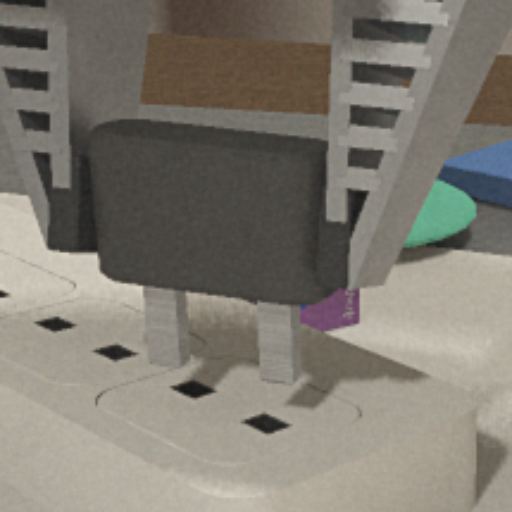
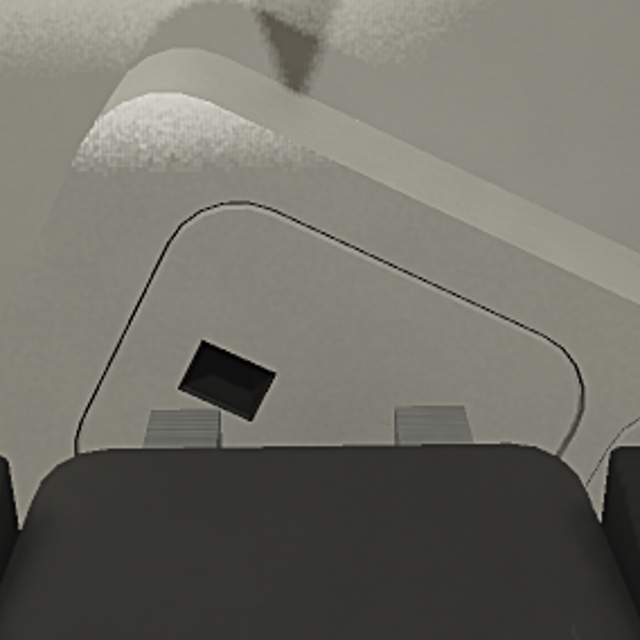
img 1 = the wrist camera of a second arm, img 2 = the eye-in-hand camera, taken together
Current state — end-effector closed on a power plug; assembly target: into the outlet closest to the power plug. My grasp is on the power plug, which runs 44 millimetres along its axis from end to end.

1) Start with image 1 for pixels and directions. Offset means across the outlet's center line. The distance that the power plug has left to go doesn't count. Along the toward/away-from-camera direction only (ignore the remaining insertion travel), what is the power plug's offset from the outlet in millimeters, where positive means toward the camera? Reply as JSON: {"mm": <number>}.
{"mm": 5.2}

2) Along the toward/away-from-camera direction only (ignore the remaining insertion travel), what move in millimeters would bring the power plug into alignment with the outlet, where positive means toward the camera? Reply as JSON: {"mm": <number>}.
{"mm": -5.2}

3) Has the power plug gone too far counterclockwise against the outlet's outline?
Yes

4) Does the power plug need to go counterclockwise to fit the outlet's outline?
No

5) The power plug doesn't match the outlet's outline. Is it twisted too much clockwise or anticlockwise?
anticlockwise
